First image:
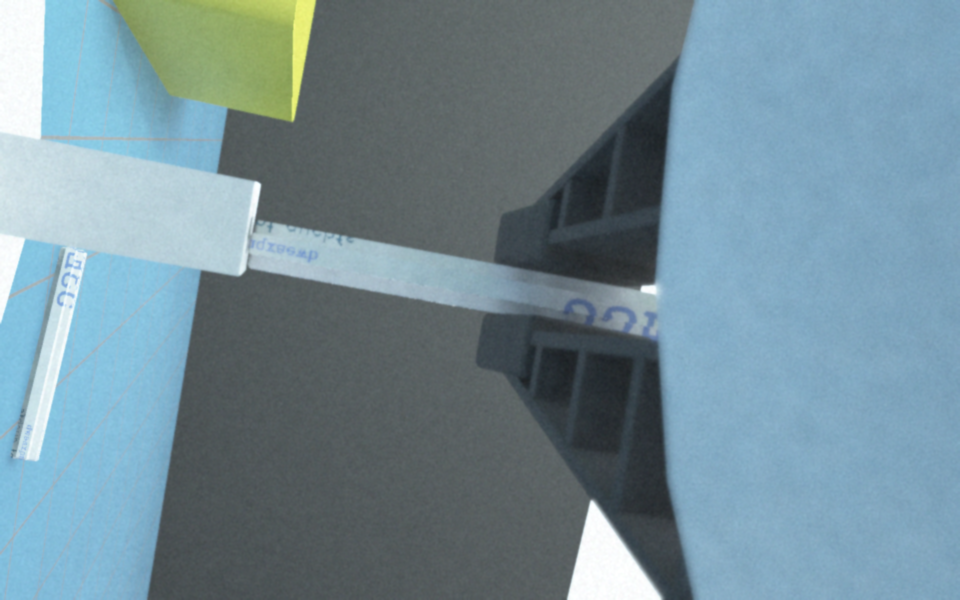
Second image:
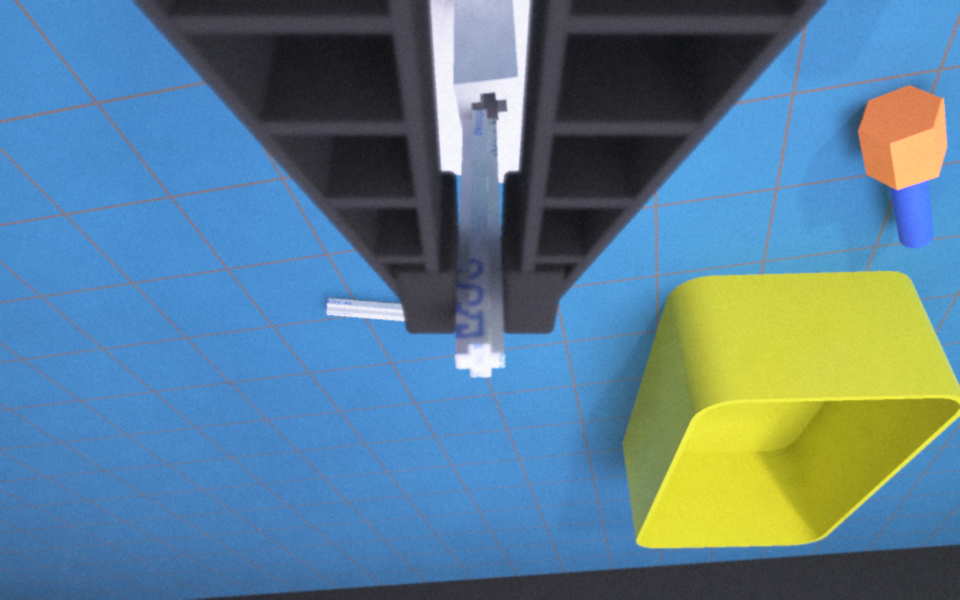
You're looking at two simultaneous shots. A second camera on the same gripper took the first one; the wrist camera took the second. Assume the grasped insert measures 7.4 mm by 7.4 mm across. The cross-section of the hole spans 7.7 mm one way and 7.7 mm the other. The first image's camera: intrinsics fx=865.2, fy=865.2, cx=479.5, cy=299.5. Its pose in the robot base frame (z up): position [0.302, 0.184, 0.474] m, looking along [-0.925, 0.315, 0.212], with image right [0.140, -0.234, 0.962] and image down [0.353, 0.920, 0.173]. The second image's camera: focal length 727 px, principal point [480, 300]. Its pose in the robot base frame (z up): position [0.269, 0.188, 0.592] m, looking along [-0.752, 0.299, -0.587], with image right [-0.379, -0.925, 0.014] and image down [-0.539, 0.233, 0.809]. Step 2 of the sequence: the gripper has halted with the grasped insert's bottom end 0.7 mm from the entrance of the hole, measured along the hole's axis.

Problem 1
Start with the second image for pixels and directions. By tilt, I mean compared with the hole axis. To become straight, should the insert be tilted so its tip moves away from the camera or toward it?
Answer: It should be tilted so its tip moves toward the camera.
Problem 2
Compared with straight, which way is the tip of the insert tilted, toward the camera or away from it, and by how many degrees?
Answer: Away from the camera, 10°
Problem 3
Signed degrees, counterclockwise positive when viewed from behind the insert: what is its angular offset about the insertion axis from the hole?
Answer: -5
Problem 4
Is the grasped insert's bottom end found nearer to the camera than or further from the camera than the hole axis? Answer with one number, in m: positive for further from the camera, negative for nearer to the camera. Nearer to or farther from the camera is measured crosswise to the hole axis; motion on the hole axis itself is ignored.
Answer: 0.0039
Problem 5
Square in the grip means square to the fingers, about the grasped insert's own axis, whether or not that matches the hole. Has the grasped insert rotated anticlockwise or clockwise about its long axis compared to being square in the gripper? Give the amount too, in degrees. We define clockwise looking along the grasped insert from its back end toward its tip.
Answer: Anticlockwise, 2°
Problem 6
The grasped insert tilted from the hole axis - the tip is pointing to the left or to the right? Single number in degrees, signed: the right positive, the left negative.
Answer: 1
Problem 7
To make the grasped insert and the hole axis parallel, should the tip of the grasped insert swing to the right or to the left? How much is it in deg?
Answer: Left, 1°
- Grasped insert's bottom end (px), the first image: [253, 244]
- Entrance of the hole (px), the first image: [250, 228]
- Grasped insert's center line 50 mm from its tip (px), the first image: [569, 302]
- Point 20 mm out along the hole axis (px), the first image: [381, 252]
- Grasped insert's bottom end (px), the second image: [480, 124]
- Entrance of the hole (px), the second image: [489, 107]
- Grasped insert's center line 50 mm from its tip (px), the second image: [480, 279]
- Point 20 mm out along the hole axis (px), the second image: [491, 173]
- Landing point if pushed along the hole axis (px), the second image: [479, 121]
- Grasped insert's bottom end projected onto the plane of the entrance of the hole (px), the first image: [248, 243]
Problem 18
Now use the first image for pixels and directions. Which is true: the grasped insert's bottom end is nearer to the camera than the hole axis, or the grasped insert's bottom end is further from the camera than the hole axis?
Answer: Further
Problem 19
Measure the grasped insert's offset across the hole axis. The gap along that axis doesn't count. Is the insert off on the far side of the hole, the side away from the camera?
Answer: Yes
